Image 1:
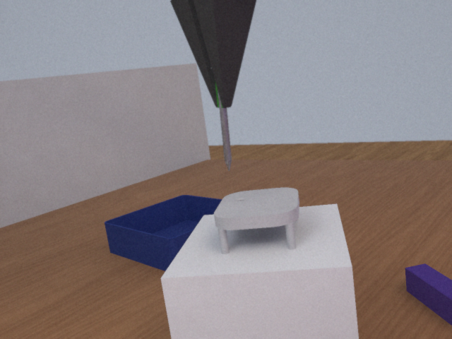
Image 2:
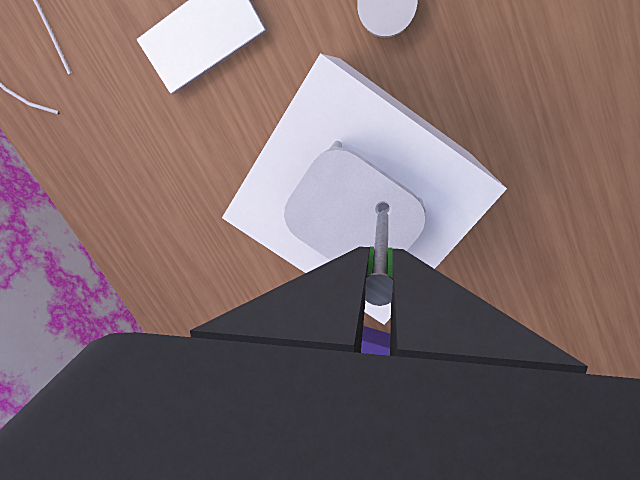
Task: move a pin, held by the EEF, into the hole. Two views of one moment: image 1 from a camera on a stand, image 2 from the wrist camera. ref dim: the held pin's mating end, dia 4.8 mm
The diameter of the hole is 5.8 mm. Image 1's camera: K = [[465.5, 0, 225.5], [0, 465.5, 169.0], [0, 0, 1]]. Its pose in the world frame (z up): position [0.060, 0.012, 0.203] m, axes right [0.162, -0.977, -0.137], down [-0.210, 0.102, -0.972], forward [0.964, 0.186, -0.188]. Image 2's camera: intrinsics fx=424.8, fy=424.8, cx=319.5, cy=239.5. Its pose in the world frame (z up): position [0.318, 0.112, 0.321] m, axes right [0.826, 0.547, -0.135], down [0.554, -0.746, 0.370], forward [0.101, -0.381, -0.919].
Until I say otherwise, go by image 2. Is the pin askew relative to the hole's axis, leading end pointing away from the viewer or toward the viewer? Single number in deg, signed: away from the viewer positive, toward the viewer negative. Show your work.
Leading end at (383, 211)
50 mm back along its center line: (380, 263)
If it were straight, that would be at (383, 258)
The difference has a component of 5.1 px away from the viewer
At about 2.81 px/mm, that's 5.1 / 2.81 = 1.8 mm
Its rear end leans asin(1.8 / 50) = 2° that way, so its leading end points toward the viewer
So: -2
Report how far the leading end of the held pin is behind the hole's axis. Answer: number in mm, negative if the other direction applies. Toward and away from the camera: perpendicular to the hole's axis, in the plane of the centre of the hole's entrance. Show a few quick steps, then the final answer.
Image 2: leading end at (383, 211), hole at (383, 209)
Image 1: leading end at (229, 170), hole at (240, 199)
Let g be the gap along the axis, d the offset away from image 2's camera, and s the offset to the right in image 2
s ≈ -0.2 mm
In image 2 it looks 0.9 mm out along the axis: 0.3 g + 0.95 d = 0.9
In image 1 it looks 19.5 mm out along the axis: 0.97 g + 0.12 d + 0.23 s = 19.5
Solving: g = 20.8 mm, d = -5.6 mm
So: -5.6
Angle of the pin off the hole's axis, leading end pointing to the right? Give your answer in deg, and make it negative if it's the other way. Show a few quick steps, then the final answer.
Leading end at (383, 211)
50 mm back along its center line: (380, 263)
If it were straight, that would be at (383, 258)
The difference has a component of 3.2 px to the left
At about 3.12 px/mm, that's 3.2 / 3.12 = 1.0 mm
Its rear end leans asin(1.0 / 50) = 1° that way, so its leading end points to the right
So: +1
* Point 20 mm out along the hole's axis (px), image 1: (236, 170)
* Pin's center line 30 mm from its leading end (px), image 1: (224, 124)
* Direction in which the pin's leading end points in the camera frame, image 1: [0.10, 0.98, 0.19]
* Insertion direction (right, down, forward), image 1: [0.14, 0.97, 0.19]
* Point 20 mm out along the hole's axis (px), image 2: (383, 222)
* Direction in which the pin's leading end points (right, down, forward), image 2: [0.15, -0.40, 0.90]
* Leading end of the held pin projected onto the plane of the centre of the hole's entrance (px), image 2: (383, 197)
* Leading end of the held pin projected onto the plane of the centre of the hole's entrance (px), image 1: (233, 201)
